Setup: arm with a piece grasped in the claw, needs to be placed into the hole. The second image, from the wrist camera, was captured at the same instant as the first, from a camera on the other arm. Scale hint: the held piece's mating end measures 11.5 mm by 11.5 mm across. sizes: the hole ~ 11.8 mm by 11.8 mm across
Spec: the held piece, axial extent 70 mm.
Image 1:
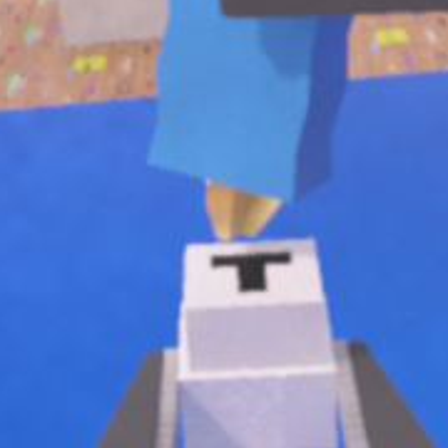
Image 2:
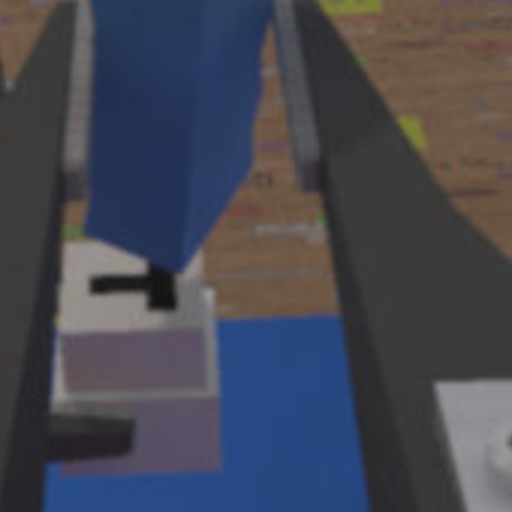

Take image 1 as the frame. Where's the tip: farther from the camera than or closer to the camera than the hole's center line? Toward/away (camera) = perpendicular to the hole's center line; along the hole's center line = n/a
farther

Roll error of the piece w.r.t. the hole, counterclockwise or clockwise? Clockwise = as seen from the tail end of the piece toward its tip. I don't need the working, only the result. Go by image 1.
clockwise

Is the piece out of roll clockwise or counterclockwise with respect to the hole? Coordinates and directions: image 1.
clockwise

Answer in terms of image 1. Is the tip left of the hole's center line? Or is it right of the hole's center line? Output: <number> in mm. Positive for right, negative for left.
-2.5

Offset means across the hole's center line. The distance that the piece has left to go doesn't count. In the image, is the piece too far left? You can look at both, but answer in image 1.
Yes

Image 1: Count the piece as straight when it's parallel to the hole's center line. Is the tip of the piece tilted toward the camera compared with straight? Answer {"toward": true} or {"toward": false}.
{"toward": true}
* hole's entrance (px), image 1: [251, 272]
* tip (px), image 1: [231, 233]
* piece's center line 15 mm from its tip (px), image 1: [245, 132]
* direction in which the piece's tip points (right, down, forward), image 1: [-0.13, 0.88, 0.46]
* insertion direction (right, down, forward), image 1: [0.05, 0.84, 0.54]
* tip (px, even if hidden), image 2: [166, 247]
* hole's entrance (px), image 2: [132, 283]
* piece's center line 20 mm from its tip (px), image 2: [174, 139]
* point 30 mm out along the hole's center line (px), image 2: [120, 93]
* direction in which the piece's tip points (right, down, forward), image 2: [-0.04, 0.75, 0.66]
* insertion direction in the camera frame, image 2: [0.04, 0.86, 0.51]
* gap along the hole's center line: 3.9 mm
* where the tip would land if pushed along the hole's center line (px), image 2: [167, 270]
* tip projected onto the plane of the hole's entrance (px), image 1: [233, 257]

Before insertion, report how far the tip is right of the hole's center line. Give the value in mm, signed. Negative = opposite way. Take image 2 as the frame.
+4.8

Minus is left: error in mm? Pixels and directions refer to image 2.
4.8 mm

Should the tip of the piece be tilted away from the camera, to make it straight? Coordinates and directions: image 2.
No

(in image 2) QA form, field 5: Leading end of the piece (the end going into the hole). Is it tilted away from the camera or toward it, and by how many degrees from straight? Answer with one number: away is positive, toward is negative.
10°
